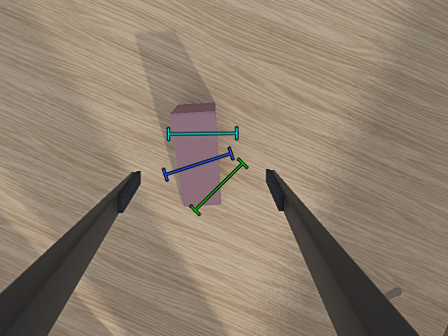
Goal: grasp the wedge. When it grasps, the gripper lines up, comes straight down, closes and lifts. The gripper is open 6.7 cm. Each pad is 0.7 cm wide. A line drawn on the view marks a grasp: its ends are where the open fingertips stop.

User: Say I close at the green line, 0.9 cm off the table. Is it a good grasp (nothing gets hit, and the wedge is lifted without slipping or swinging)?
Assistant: No
